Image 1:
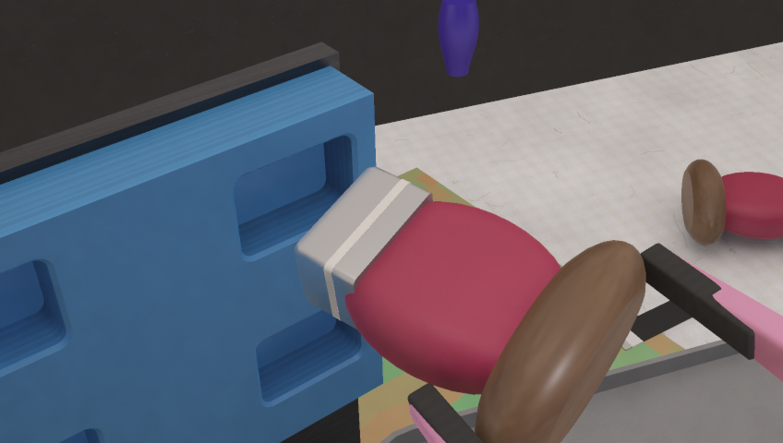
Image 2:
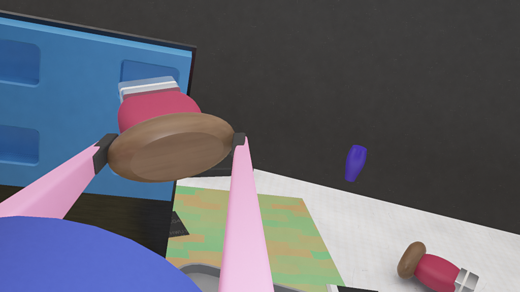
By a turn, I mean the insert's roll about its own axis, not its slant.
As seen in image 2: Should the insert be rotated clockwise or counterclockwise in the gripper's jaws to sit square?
Counterclockwise
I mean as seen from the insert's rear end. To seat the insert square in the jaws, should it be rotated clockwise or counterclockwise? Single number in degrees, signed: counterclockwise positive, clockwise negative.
2
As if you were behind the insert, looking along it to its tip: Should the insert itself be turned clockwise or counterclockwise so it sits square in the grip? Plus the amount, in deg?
Counterclockwise, 2 deg
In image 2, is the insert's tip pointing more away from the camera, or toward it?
Away
